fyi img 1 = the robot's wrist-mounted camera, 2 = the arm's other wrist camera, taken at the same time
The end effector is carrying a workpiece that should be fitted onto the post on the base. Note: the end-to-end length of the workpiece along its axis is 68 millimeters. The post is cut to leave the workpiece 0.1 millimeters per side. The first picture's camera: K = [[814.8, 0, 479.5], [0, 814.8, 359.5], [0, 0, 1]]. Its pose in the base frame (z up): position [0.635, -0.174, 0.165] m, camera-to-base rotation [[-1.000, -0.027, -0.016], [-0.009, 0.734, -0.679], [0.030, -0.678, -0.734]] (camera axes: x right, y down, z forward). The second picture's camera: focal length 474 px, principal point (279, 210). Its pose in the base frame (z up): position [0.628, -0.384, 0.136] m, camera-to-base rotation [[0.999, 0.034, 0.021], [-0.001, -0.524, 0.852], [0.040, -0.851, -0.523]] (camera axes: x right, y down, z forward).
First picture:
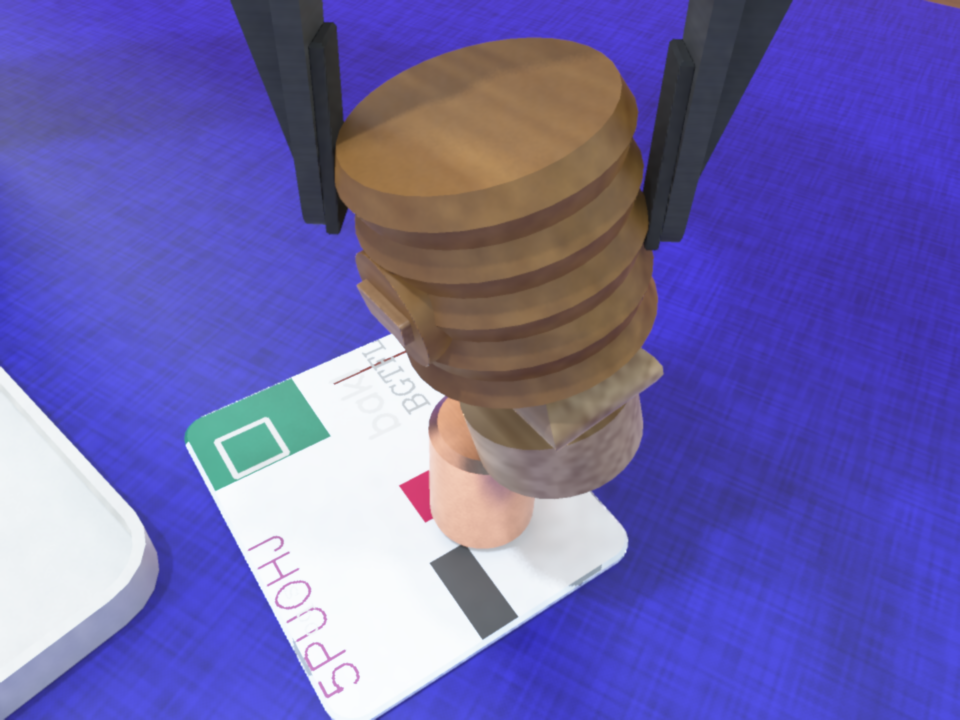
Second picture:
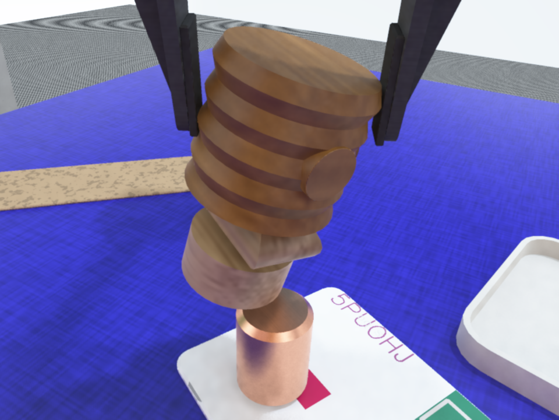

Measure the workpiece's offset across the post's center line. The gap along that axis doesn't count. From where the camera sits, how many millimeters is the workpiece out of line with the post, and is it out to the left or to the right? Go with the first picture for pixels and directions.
14.1 mm, to the right

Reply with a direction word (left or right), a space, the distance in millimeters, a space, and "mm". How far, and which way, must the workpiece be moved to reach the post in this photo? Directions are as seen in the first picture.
left 14.1 mm

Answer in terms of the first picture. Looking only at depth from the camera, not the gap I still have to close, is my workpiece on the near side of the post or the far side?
It's on the near side.

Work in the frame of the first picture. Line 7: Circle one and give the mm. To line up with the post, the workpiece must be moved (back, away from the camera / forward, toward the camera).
Back, away from the camera, 6.2 mm

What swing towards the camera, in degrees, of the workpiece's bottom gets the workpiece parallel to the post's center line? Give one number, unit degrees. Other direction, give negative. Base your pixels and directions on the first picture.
0

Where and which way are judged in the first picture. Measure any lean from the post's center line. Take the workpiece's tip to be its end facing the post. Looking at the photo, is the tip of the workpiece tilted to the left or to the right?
To the right.
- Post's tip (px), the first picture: (486, 420)
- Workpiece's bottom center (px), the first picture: (558, 429)
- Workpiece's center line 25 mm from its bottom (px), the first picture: (534, 336)
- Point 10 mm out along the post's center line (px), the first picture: (488, 388)
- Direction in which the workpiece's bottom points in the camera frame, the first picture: [0.23, 0.68, 0.69]
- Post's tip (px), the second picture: (275, 308)
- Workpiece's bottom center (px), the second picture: (232, 271)
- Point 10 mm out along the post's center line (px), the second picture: (276, 282)
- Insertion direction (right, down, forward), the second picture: [-0.04, 0.85, 0.52]
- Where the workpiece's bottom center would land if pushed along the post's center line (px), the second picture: (233, 290)
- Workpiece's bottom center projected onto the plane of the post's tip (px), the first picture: (554, 453)

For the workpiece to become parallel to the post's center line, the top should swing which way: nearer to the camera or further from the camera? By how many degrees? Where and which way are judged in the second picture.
2° further

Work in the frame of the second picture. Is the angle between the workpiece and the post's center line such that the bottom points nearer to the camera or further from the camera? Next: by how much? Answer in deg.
2° further

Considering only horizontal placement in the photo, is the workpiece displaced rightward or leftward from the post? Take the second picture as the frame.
It's displaced leftward.
